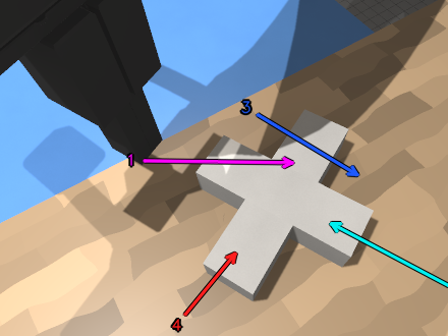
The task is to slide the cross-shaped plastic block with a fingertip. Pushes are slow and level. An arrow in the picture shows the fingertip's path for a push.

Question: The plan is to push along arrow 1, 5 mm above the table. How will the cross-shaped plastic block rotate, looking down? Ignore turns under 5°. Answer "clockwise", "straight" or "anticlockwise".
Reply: clockwise

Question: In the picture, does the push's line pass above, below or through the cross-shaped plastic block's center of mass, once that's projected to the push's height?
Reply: Above it

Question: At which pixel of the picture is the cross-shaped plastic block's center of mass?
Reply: [280, 198]

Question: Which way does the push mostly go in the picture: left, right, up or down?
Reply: right

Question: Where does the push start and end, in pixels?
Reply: From [144, 160] to [292, 162]
